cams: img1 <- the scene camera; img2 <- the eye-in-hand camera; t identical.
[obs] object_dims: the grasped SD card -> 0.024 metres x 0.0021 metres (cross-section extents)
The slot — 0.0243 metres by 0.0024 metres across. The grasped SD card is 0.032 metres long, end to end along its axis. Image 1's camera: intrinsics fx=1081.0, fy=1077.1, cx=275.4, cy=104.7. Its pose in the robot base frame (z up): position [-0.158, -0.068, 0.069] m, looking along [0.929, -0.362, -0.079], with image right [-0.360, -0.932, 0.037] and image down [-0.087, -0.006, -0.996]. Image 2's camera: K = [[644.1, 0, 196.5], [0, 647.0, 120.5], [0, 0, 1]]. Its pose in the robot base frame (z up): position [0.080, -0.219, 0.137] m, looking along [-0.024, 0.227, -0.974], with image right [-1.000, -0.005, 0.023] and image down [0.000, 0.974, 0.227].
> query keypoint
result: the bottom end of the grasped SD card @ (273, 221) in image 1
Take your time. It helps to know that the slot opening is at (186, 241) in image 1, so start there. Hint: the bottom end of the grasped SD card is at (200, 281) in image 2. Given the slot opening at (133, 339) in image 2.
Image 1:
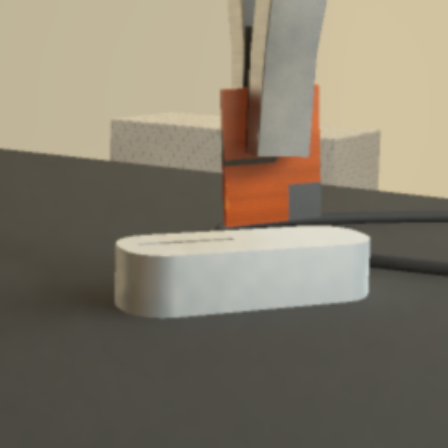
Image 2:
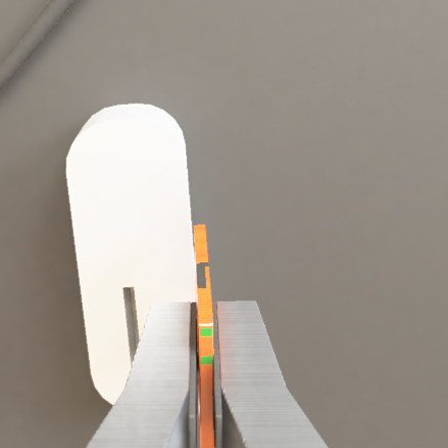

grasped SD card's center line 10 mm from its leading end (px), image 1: (272, 179)
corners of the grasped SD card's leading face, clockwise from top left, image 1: (223, 225), (317, 215), (321, 217), (226, 227)
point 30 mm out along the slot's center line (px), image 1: (190, 118)
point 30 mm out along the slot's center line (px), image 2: (120, 440)
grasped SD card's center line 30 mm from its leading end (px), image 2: (206, 386)
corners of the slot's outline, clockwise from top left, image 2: (122, 287), (134, 286), (144, 389), (133, 390)
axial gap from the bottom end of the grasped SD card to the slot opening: 6.9 mm
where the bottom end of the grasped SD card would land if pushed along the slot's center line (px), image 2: (199, 265)
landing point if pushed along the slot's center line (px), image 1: (271, 250)
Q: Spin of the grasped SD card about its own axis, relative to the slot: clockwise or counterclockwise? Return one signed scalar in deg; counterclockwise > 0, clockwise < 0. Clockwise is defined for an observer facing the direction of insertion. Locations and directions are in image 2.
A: -3.3
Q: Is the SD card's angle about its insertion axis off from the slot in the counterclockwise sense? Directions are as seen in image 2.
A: No.
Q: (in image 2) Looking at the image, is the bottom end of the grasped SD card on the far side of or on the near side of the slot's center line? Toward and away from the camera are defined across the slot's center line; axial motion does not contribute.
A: near side
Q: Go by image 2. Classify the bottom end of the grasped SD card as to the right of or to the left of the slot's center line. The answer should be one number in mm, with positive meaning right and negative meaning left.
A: +12.9
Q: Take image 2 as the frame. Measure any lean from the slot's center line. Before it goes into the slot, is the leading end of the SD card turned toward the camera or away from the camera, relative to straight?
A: toward
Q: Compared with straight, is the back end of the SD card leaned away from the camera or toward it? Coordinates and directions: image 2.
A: Away from the camera
